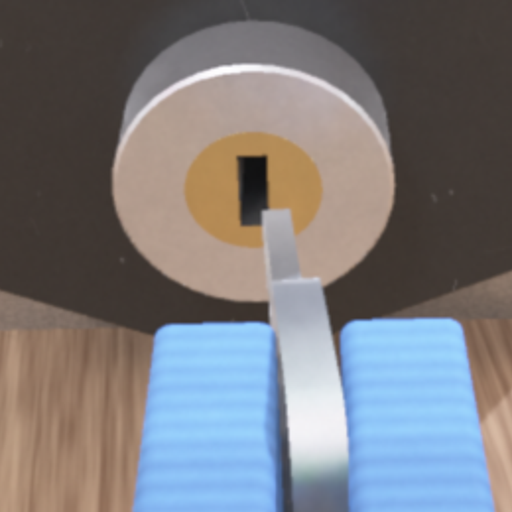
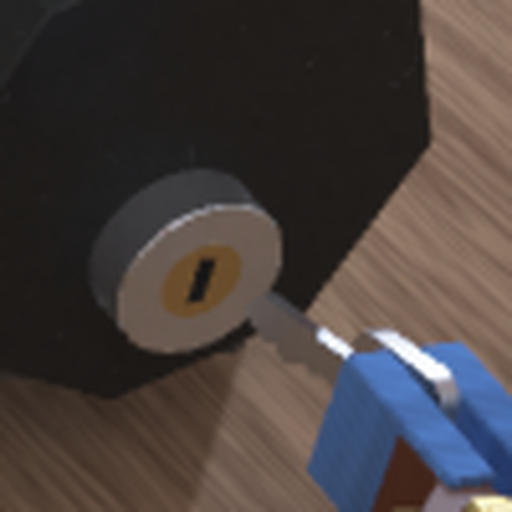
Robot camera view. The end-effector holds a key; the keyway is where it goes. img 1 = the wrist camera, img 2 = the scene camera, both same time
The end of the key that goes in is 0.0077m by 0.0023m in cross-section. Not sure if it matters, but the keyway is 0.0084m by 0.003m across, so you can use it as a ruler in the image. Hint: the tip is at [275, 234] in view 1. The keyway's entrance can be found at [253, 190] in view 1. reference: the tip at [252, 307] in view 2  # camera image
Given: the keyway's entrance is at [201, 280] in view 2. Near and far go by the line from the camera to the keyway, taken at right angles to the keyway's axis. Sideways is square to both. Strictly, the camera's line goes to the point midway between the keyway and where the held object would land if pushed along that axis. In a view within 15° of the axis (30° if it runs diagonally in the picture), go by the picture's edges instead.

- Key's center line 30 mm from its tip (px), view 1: [302, 423]
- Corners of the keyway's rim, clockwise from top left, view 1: [236, 155], [267, 154], [270, 225], [240, 226]
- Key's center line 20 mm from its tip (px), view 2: [331, 367]
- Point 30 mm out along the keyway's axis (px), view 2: [298, 398]
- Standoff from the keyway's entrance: 10.5 mm
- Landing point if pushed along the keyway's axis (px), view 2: [218, 267]
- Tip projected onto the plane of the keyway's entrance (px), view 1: [276, 171]
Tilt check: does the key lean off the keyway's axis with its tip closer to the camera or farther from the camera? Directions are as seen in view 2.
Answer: Farther
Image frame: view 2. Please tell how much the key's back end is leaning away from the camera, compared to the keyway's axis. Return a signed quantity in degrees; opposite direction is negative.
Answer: -3.7
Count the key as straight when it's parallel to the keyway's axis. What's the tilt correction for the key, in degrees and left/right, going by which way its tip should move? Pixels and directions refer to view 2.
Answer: 9.4° right
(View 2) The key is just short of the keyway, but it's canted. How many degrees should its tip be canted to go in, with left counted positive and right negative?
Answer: -9.4°
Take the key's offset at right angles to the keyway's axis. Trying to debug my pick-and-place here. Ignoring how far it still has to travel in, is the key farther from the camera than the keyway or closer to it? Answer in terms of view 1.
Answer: Closer
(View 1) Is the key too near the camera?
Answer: Yes
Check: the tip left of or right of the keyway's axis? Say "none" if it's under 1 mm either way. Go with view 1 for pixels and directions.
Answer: Right
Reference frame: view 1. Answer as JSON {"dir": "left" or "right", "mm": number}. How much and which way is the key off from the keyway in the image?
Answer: {"dir": "right", "mm": 2.2}
